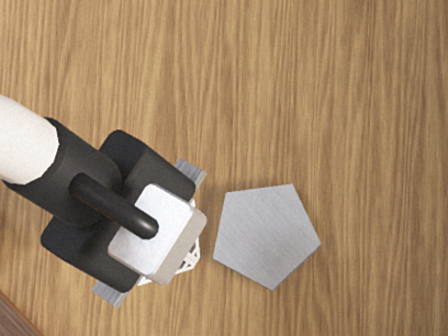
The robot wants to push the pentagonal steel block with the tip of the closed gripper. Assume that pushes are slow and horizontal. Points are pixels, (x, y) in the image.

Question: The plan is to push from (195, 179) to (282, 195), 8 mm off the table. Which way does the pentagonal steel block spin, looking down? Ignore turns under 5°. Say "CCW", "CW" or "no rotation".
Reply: CW
